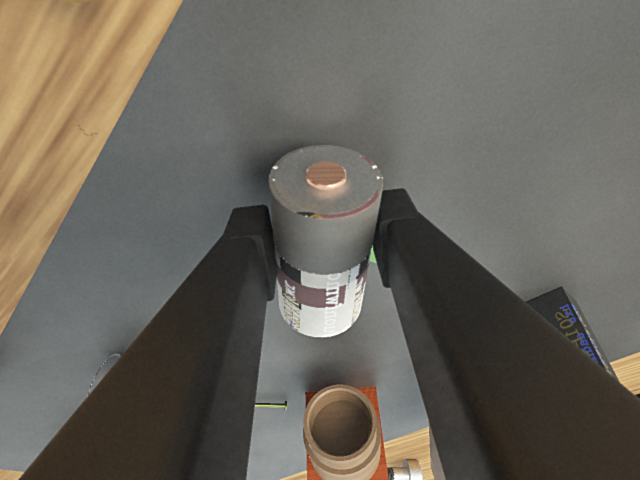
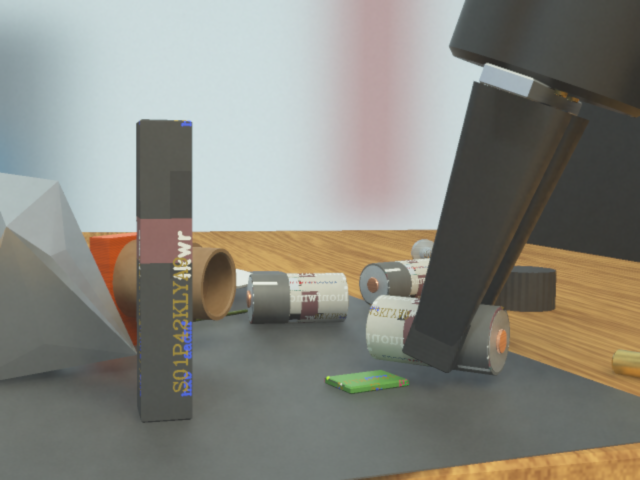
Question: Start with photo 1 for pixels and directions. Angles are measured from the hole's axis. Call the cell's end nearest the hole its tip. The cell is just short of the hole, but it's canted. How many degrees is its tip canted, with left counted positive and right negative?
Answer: +7.2°
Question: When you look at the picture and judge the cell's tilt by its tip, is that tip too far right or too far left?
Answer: The tip is too far left.
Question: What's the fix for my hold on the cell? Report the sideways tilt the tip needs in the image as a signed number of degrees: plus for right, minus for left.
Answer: 7.2°
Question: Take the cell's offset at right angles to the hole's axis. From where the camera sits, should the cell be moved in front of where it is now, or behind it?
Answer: in front
